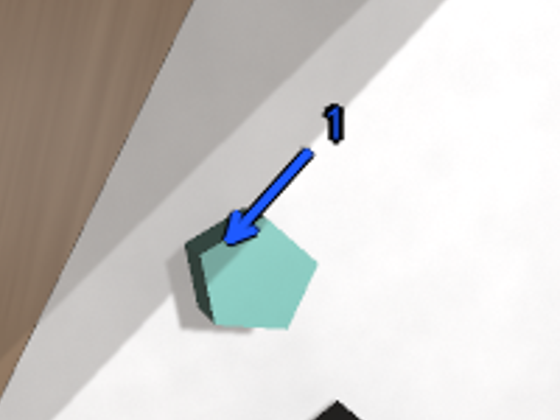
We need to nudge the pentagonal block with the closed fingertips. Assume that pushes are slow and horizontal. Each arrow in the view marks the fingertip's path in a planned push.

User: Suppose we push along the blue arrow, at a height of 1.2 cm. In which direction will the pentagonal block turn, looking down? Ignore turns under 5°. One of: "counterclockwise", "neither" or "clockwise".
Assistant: counterclockwise
